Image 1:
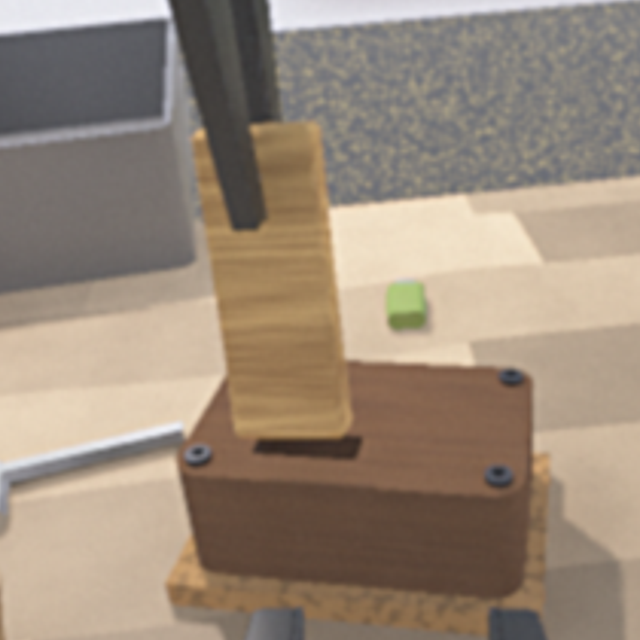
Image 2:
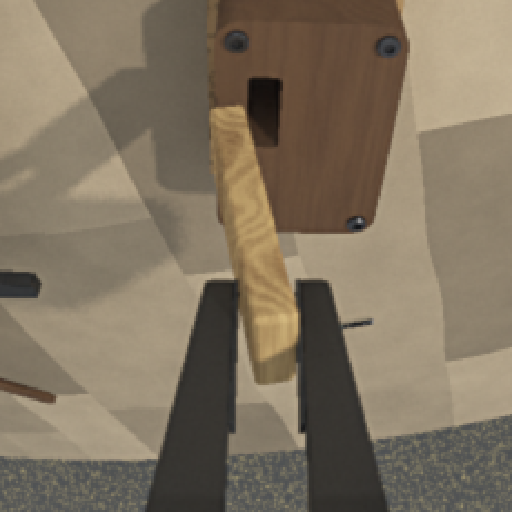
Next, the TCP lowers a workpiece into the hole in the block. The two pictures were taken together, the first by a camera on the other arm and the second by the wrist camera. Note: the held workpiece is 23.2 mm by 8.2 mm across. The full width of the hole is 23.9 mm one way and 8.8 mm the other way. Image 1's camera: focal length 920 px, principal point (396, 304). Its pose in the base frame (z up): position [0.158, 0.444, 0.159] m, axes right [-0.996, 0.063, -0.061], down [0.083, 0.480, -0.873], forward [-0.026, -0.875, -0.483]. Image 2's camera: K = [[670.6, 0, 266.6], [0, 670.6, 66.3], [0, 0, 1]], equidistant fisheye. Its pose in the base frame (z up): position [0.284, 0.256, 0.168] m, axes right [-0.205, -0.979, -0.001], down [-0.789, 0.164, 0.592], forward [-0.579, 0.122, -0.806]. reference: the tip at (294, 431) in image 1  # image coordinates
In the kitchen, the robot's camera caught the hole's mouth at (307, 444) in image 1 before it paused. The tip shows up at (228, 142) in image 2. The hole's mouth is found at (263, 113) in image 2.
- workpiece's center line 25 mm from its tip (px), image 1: (279, 316)

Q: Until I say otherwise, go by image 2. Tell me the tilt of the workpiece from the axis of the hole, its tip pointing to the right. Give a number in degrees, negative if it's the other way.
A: -10.4

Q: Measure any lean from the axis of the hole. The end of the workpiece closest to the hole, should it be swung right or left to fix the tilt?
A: It should be swung right.

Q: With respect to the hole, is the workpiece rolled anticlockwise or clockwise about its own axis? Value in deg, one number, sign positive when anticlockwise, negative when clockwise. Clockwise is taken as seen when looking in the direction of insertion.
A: 2.0
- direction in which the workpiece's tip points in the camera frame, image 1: [0.08, 0.95, 0.31]
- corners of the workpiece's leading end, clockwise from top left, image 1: (250, 425), (347, 424), (341, 437), (241, 437)
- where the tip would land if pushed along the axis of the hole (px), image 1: (300, 470)

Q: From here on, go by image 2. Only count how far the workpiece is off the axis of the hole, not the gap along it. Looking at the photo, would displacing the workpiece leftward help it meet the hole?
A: No
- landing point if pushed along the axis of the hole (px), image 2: (229, 115)

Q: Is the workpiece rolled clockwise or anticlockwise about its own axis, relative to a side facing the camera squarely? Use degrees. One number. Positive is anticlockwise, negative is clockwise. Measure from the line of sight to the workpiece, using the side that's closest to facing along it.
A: -7.1

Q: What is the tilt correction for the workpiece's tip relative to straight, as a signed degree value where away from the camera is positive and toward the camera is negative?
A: -3.4°

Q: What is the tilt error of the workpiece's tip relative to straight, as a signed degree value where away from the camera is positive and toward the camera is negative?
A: +3.4°
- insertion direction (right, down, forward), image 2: [0.00, -0.59, 0.81]
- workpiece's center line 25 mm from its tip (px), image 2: (243, 213)
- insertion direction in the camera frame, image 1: [0.06, 0.87, 0.48]
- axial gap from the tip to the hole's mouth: 10.3 mm
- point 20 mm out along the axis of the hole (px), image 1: (297, 368)
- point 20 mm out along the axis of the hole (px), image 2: (263, 168)

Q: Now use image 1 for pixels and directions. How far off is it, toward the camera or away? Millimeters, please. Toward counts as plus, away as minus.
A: +8.5 mm
